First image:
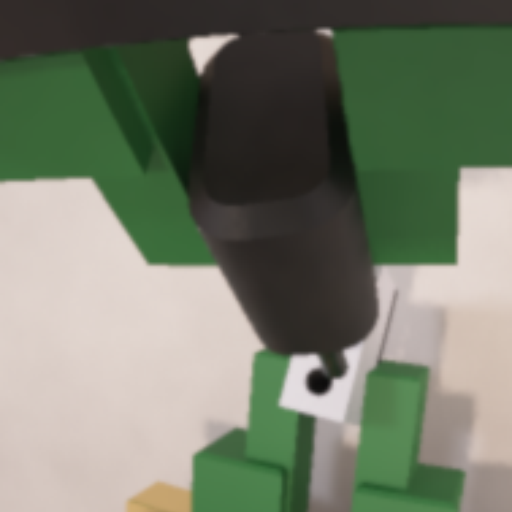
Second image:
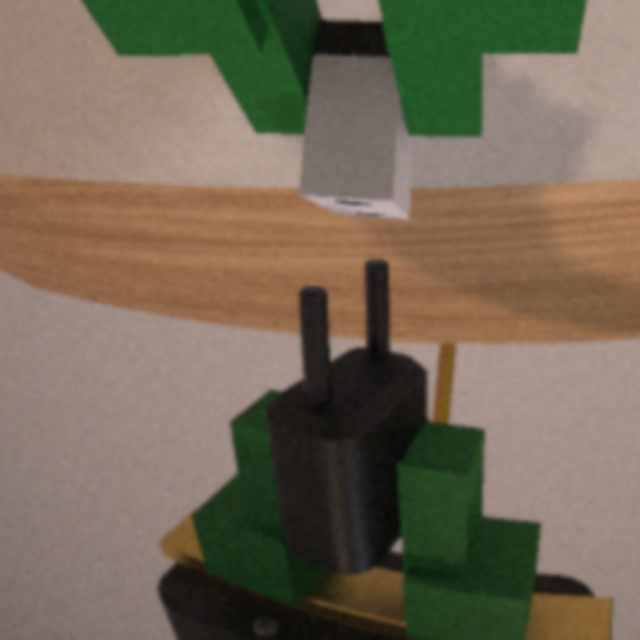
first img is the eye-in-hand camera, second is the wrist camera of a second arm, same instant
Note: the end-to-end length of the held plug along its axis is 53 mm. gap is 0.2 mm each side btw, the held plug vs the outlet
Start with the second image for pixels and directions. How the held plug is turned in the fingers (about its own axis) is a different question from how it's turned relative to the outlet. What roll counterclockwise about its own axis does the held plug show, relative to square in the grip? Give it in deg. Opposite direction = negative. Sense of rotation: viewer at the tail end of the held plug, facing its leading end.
+9

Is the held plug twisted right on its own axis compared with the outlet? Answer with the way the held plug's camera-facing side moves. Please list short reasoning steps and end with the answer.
Across its leading end, its midline runs from [336, 271] to [358, 276]
Matched to the outlet, that would run from [334, 273] to [360, 274]
So it's rolled about 22° left
Final answer: No

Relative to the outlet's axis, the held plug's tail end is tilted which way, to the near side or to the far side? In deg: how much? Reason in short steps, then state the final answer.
If it were straight, the held plug would be seen about 92° from end-on
It's seen about 107° from end-on
Its tail end leans 107 - 92 = 15° to the far side, so its leading end points to the near side
Final answer: Far side, 15°

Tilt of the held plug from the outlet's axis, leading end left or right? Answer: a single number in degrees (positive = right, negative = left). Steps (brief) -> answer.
Leading end at [347, 274]
50 mm back along its center line: [360, 516]
If it were straight, that would be at [346, 554]
The difference has a component of 16.1 px right
At about 5.68 px/mm, that's 16.1 / 5.68 = 2.8 mm
Its tail end leans asin(2.8 / 50) = 3° that way, so its leading end points left
Final answer: -3

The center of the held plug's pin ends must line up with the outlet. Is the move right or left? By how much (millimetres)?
Right, 1.8 mm

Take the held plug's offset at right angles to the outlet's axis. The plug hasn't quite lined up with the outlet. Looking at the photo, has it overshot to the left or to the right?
It has overshot to the left.

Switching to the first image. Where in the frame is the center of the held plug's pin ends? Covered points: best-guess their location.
[332, 319]

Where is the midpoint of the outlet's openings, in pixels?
[331, 333]

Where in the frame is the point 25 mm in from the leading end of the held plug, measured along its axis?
[307, 242]

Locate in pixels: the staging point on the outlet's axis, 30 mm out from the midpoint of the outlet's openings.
[289, 299]

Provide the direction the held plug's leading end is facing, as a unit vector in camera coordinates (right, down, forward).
[0.04, 0.58, 0.82]

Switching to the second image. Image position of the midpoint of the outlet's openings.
[362, 209]

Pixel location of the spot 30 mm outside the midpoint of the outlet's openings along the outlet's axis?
[355, 394]

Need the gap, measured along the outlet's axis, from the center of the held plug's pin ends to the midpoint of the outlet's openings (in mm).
10.5 mm

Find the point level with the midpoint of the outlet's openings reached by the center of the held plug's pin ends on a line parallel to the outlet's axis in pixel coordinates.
[351, 209]

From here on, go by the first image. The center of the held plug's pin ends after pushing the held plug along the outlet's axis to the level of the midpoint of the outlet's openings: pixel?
[343, 329]

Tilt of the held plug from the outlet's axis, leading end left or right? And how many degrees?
Left, 3°

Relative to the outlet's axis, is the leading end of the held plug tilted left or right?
Left
